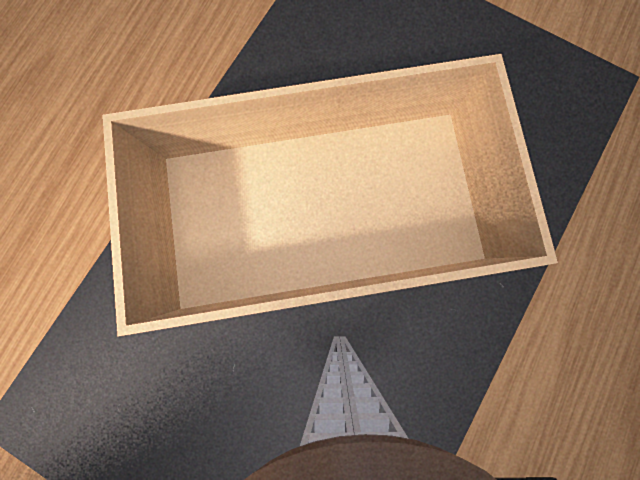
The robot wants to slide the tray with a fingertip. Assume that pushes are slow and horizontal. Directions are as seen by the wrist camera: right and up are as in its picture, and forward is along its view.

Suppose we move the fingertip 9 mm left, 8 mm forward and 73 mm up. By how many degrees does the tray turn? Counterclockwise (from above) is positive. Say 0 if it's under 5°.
0
